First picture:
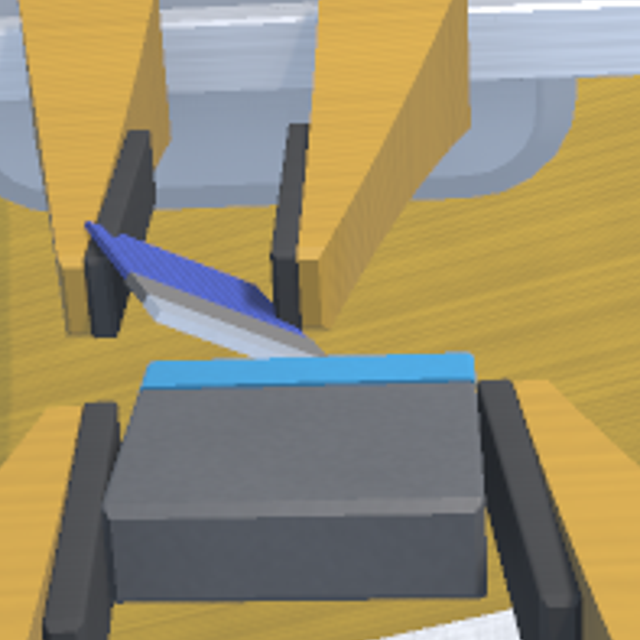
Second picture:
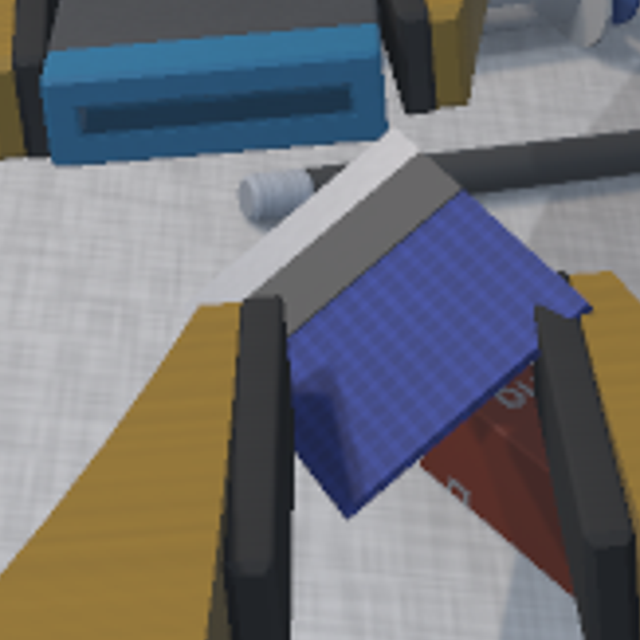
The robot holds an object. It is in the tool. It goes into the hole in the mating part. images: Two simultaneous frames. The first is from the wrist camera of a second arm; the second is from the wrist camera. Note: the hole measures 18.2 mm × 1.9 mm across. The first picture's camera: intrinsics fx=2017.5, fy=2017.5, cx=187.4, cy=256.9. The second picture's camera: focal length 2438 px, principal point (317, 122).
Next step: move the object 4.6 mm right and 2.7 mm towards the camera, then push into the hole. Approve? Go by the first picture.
Not yet. Swing the object's back end 21° right and 5° towards the camera, pivoting on its leading end. Turn it 29° clockwise, as seen from its back end. Then make that move, and guide it straight in.
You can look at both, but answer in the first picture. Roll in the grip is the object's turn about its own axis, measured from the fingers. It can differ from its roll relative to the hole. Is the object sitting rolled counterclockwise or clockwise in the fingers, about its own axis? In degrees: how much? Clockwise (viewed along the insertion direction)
29° counterclockwise
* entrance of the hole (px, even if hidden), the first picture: (311, 398)
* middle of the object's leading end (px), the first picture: (255, 351)
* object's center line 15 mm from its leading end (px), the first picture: (203, 292)
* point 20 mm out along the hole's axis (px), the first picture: (322, 301)
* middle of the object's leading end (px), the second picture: (292, 221)
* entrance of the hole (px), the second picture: (215, 111)
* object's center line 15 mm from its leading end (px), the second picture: (388, 324)
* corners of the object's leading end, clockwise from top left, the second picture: (181, 306), (394, 126), (402, 137), (190, 316)
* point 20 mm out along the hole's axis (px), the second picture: (205, 249)
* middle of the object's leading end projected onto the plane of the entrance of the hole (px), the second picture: (292, 129)
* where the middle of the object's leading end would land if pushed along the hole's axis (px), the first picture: (241, 423)
